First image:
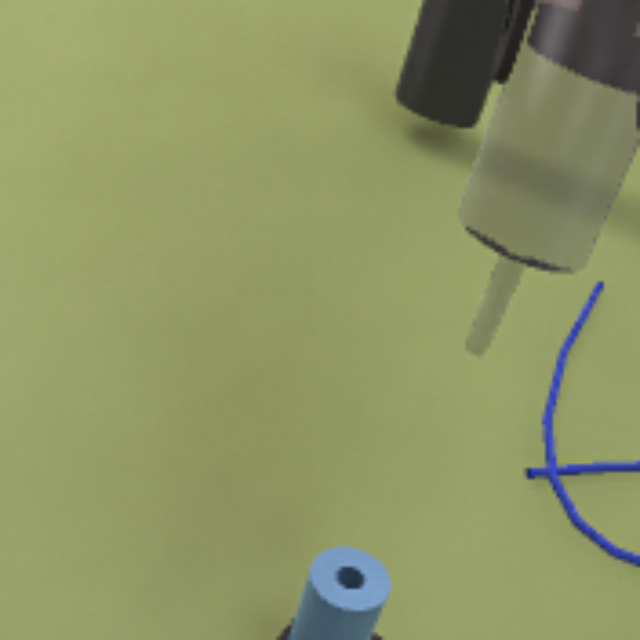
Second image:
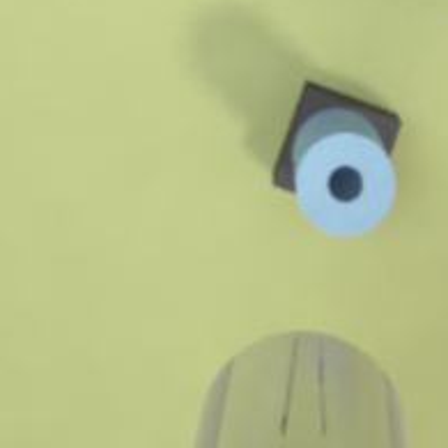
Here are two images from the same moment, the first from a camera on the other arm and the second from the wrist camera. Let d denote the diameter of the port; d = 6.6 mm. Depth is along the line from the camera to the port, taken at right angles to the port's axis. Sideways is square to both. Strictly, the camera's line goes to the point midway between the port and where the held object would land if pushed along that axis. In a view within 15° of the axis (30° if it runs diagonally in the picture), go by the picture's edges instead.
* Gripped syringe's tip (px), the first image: (475,349)
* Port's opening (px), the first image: (350,577)
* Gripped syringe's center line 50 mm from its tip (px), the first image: (577,98)
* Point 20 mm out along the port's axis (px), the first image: (373,513)
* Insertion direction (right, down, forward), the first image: [-0.15, 0.76, 0.63]
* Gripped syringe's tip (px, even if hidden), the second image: (308,348)
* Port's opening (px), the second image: (345,184)
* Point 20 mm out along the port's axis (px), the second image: (353,214)
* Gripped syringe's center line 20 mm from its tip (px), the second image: (303,421)
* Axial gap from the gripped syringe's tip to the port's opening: 59.7 mm
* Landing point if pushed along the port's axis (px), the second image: (296,221)
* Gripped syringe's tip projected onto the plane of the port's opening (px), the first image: (393,566)
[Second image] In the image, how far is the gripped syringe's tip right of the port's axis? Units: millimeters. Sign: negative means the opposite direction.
-9.0
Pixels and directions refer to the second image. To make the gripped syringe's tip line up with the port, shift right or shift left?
Right
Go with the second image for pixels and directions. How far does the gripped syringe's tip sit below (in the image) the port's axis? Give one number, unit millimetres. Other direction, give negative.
6.4
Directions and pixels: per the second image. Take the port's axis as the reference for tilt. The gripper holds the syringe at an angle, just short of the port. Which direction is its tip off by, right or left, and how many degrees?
Right, 4 degrees
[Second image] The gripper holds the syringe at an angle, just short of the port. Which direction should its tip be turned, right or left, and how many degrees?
Left, 4 degrees
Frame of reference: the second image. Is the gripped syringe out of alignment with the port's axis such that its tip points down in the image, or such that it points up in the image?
Up
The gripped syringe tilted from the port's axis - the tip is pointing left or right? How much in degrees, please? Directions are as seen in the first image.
Left, 3°
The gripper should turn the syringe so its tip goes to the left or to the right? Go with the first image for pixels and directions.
So the tip goes to the right.
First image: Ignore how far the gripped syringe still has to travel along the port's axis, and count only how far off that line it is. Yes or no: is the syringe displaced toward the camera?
No
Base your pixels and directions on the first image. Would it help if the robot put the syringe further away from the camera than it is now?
No
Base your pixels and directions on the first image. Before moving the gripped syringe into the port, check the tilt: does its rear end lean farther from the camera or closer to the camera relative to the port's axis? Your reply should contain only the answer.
Farther
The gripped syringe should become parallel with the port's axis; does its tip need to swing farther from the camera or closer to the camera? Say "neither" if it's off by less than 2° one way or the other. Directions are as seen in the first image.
Farther
